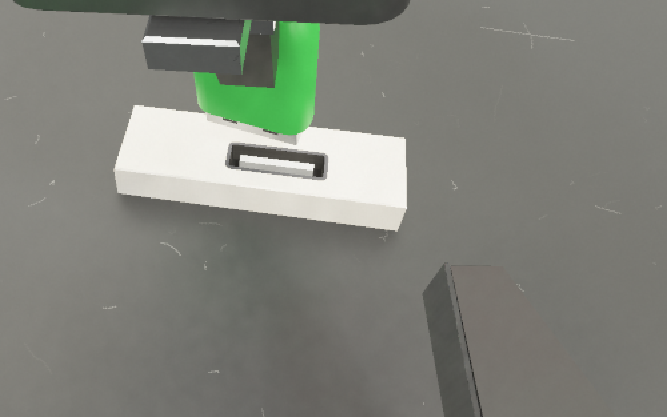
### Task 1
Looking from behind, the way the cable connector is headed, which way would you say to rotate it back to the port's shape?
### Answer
Counterclockwise.
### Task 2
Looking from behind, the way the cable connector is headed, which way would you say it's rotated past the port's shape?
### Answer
Clockwise.
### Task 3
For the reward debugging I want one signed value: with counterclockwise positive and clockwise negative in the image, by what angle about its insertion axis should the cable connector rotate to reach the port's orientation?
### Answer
14°
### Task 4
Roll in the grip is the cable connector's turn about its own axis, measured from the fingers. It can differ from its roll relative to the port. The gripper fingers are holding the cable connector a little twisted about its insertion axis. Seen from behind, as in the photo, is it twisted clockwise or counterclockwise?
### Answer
Clockwise
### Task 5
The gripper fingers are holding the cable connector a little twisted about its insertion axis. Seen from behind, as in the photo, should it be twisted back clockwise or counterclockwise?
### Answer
Counterclockwise
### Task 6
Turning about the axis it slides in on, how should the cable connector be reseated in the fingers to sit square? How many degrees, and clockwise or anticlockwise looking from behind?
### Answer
14 degrees anticlockwise
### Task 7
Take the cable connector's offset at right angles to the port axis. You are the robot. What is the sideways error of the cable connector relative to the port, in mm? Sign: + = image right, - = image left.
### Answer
-7.2 mm
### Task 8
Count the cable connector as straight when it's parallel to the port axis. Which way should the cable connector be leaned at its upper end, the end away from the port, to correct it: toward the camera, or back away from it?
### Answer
Back away from it
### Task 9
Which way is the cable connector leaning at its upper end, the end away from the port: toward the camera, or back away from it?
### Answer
Toward the camera
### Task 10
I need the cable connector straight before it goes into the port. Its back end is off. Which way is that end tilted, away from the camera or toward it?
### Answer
Toward the camera.
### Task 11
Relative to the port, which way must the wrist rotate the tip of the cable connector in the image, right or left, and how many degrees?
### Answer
Left, 5 degrees
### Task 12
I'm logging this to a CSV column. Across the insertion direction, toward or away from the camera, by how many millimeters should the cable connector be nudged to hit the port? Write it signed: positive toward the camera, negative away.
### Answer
3.3
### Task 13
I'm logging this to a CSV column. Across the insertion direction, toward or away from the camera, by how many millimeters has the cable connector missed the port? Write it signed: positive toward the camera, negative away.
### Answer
-3.3
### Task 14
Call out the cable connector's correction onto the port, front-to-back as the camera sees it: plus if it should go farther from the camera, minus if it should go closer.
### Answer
-3.3 mm
